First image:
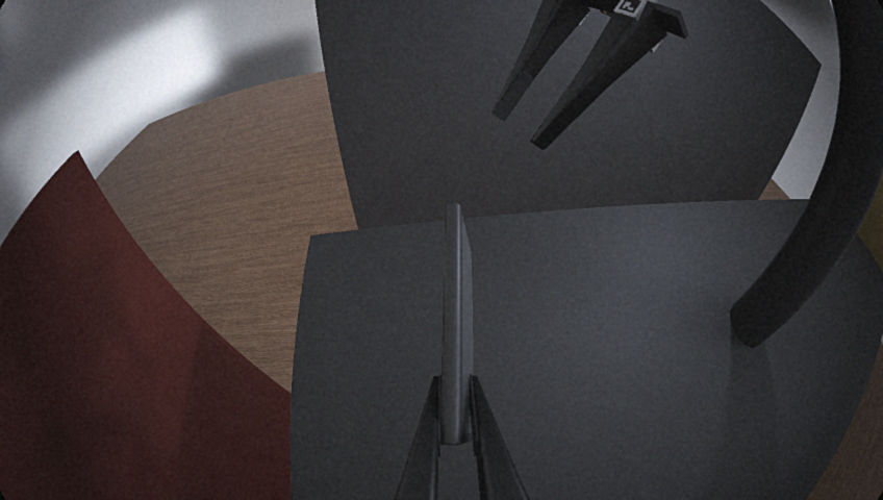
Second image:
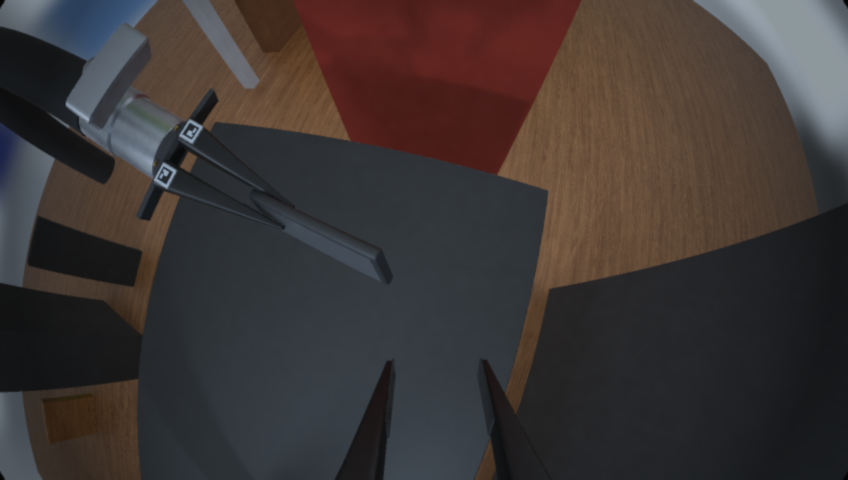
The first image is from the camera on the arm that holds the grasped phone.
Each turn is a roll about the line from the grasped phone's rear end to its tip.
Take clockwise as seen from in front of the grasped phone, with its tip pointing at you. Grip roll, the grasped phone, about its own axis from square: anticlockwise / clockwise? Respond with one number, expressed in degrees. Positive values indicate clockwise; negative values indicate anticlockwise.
+12
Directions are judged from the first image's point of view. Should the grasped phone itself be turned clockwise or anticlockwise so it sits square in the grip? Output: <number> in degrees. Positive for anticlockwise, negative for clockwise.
-12
